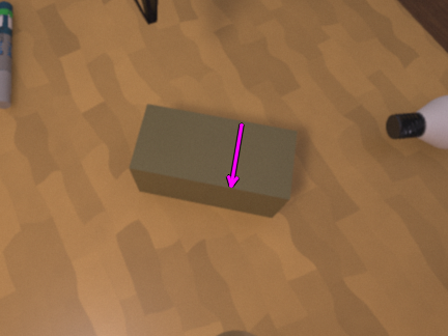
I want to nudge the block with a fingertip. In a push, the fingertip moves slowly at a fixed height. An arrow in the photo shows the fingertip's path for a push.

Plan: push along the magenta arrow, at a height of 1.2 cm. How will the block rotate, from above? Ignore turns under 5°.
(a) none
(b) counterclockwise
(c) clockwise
c
